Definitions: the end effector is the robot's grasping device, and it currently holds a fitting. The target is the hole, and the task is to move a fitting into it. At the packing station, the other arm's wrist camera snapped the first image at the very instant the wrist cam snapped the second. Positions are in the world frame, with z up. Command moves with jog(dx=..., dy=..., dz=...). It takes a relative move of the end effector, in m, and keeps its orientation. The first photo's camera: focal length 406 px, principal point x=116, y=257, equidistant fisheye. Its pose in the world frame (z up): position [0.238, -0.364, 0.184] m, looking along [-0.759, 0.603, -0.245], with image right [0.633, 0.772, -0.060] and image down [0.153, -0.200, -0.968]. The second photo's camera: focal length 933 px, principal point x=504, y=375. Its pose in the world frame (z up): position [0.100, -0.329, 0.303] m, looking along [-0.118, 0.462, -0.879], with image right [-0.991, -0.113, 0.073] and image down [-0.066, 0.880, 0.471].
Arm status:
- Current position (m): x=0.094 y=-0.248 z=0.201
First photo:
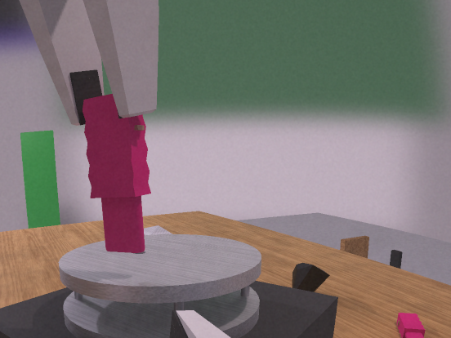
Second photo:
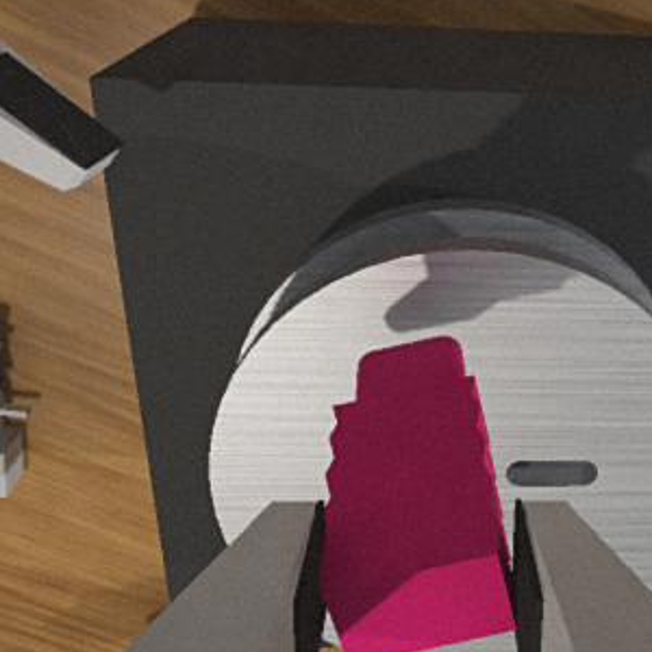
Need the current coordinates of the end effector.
x=0.094 y=-0.248 z=0.201

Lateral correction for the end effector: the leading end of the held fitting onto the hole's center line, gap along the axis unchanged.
jog(dx=-0.034, dy=0.033, dz=0.000)
